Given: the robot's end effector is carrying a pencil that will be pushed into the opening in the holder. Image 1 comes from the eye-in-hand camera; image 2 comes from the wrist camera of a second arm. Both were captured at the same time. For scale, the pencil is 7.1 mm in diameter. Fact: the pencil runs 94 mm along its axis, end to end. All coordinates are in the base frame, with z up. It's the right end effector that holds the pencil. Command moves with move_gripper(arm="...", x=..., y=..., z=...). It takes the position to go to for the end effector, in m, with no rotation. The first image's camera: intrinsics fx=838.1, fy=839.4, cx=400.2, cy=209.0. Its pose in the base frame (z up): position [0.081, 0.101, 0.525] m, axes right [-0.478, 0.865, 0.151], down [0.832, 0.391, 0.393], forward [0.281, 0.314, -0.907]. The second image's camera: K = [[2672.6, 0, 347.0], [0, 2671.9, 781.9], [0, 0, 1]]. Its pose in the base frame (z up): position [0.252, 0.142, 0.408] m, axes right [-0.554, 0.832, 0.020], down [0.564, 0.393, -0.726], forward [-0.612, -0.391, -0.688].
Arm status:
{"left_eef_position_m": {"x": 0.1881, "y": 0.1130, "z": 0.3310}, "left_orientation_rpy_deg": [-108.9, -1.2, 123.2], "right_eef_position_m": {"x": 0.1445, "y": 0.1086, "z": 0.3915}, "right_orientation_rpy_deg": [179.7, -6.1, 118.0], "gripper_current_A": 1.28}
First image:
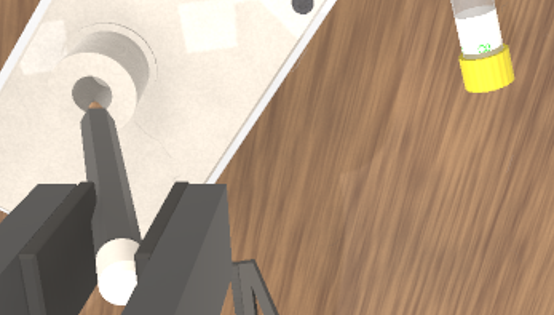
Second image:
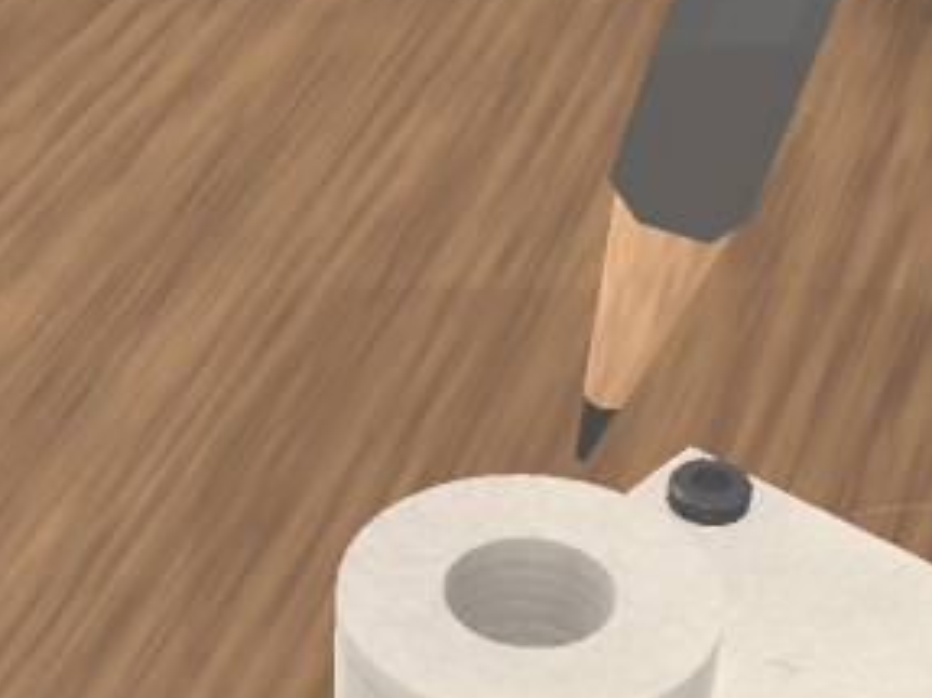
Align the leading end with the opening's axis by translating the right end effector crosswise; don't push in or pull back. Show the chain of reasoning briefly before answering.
Now at {"x": 0.1445, "y": 0.1086, "z": 0.3915}
Move by {"x": 0.0016, "y": -0.0014, "z": 0.0000}
x: 0.1445 + 0.0016 = 0.1461
y: 0.1086 - 0.0014 = 0.1072
z: 0.3915 + 0.0000 = 0.3915
Answer: move_gripper(arm="right", x=0.1461, y=0.1072, z=0.3915)
